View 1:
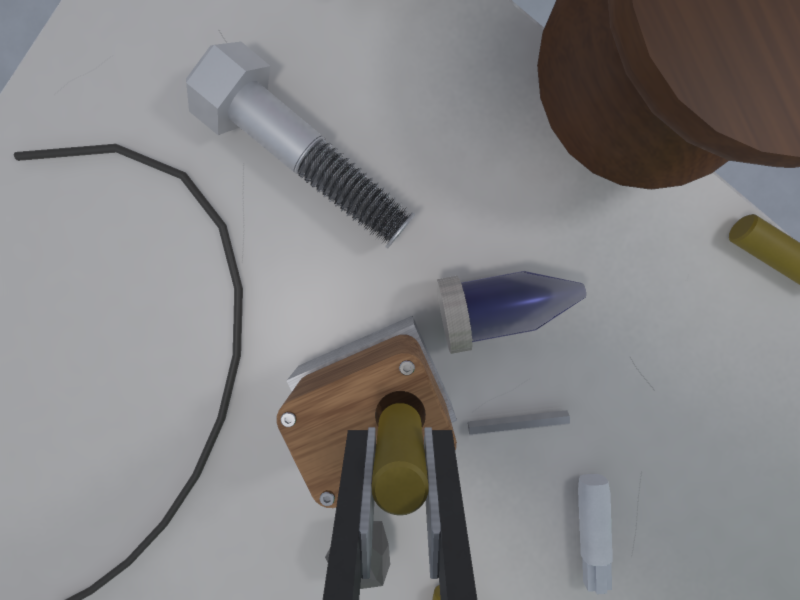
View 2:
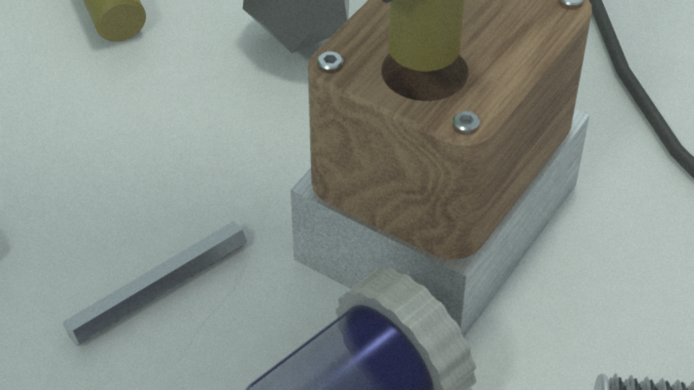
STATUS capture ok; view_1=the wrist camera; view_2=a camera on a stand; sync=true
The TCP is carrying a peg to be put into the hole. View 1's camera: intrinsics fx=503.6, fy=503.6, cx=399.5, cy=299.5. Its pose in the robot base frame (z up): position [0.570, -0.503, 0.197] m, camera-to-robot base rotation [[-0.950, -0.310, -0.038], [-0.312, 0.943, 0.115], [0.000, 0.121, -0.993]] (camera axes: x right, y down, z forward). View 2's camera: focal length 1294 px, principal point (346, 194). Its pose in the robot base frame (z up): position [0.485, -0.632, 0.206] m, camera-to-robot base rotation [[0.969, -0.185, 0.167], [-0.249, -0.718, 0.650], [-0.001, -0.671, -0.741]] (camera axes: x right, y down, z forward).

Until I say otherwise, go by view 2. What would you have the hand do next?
It's lined up and straight, so slide it straight in.
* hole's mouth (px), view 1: (400, 415)
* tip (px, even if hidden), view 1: (400, 422)
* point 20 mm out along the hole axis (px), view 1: (400, 437)
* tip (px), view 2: (424, 50)
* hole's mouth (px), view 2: (424, 70)
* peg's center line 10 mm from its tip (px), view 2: (426, 12)
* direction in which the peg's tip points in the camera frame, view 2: [0.00, 0.67, 0.74]
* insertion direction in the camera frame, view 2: [0.00, 0.67, 0.74]
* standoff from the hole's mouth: 4.9 mm
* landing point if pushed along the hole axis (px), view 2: (422, 68)
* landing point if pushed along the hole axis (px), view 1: (399, 417)

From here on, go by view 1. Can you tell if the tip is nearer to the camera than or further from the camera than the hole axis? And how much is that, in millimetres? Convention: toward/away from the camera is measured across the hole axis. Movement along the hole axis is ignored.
further, 0.9 mm

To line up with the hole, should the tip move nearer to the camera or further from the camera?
nearer
